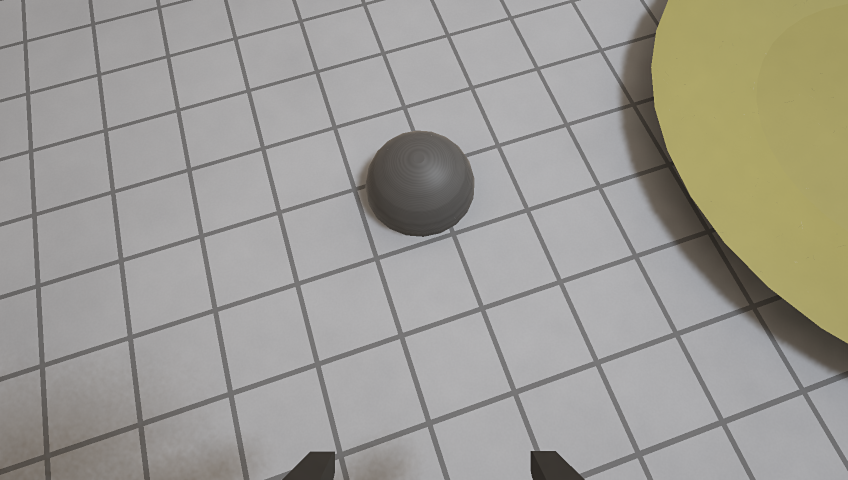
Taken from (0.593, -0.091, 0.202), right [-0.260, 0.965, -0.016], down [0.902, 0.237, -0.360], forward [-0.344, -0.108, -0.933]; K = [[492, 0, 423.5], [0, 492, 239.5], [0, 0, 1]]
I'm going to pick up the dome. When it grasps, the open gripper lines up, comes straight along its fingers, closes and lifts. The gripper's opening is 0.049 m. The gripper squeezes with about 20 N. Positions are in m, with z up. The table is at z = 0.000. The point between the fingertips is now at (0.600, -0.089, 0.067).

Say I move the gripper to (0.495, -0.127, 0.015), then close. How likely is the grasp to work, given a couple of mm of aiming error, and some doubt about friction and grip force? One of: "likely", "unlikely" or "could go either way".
unlikely

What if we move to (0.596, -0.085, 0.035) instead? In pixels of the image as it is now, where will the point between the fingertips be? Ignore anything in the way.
(446, 447)

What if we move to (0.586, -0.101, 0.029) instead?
(407, 401)

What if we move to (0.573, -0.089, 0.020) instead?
(450, 376)

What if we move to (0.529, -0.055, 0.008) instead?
(557, 293)

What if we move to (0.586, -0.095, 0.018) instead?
(427, 407)
